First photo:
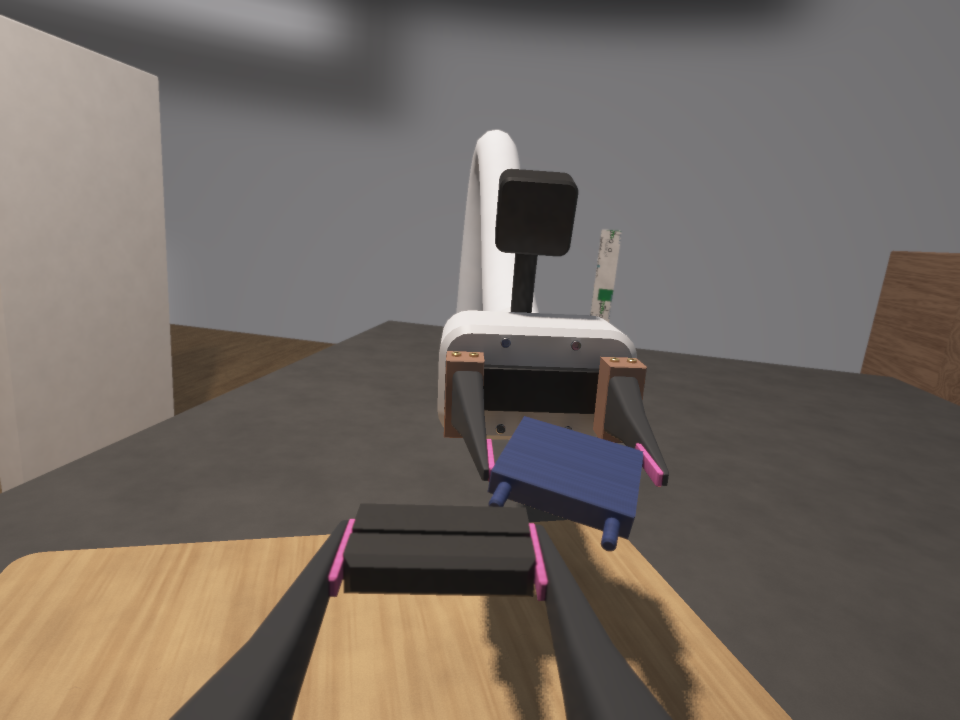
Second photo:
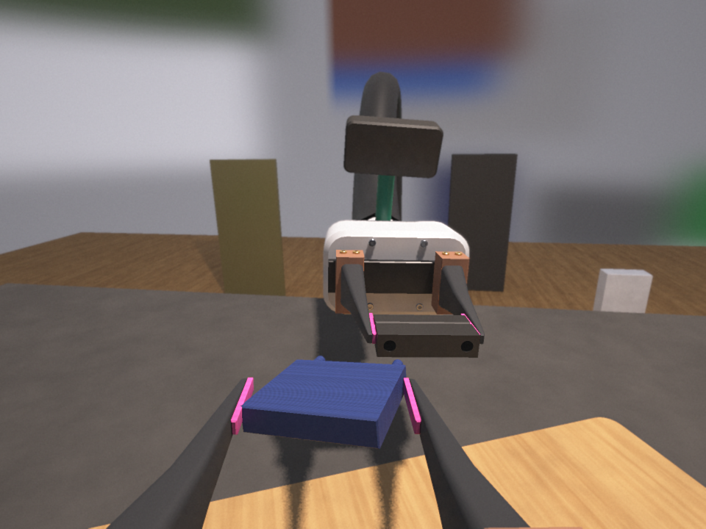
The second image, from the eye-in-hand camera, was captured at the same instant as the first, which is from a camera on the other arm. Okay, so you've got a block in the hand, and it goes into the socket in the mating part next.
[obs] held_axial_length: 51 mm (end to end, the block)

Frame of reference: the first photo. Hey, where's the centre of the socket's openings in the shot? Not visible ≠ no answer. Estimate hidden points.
[443, 523]
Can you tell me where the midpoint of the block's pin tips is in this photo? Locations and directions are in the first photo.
[549, 526]
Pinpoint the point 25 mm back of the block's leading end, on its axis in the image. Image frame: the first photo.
[566, 480]
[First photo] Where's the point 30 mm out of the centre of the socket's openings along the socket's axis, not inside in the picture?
[446, 471]
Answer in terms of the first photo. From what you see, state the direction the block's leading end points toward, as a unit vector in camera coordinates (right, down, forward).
[-0.33, 0.33, -0.89]
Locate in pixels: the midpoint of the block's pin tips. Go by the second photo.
[358, 362]
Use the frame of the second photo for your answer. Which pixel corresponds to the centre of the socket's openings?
[428, 346]
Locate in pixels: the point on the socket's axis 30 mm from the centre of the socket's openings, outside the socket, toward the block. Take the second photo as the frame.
[446, 385]
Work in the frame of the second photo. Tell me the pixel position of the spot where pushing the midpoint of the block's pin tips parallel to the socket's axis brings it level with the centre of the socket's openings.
[357, 354]
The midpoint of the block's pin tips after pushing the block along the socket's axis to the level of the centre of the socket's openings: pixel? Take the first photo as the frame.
[553, 539]
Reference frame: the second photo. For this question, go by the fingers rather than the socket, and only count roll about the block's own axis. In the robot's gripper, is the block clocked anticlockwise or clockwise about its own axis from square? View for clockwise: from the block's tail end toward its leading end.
Anticlockwise
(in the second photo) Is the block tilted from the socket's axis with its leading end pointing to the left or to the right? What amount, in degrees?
18° right
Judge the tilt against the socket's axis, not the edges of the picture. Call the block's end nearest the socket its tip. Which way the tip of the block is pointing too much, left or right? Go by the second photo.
It points too much to the right.
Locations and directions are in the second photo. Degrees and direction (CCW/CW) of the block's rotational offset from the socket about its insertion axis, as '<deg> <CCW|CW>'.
7 CCW
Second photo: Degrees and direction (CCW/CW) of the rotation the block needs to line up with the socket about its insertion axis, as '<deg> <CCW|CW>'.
7 CW
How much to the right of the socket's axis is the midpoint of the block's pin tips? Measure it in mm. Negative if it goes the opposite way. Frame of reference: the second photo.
-30.1
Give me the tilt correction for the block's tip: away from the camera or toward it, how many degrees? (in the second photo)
Toward the camera, 12°
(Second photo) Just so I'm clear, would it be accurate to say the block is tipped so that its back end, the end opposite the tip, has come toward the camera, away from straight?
Yes
